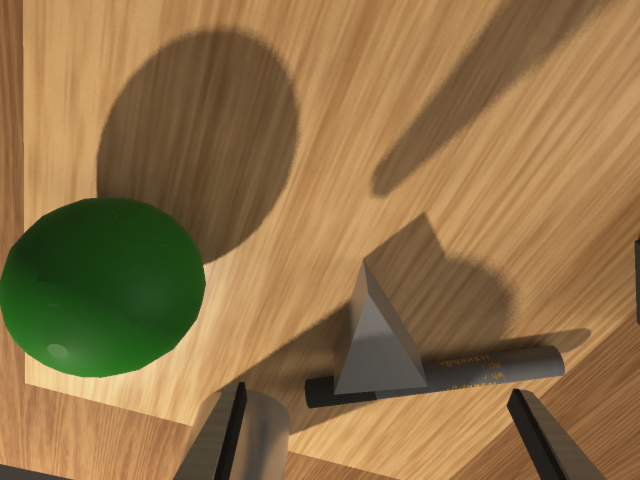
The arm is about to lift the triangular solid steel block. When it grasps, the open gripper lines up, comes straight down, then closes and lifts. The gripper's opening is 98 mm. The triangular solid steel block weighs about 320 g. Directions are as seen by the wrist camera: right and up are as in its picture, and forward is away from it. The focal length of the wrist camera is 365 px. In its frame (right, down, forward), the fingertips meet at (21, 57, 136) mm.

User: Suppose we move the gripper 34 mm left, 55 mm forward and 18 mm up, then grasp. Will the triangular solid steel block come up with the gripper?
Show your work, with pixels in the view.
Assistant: Open fingertips: (203, 312) and (389, 316)
Their height above the table: 5 mm
Way in: a finger hits the triangular solid steel block at (400, 343).
Answer: No
